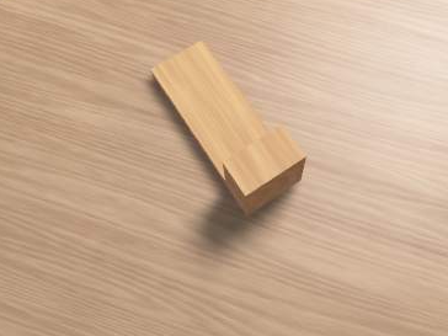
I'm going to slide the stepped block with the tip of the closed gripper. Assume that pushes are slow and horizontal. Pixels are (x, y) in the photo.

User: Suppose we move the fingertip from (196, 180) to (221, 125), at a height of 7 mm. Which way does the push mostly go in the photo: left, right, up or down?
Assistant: up

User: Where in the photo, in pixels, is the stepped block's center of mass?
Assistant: (239, 141)

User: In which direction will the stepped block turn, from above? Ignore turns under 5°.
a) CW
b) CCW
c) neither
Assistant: a
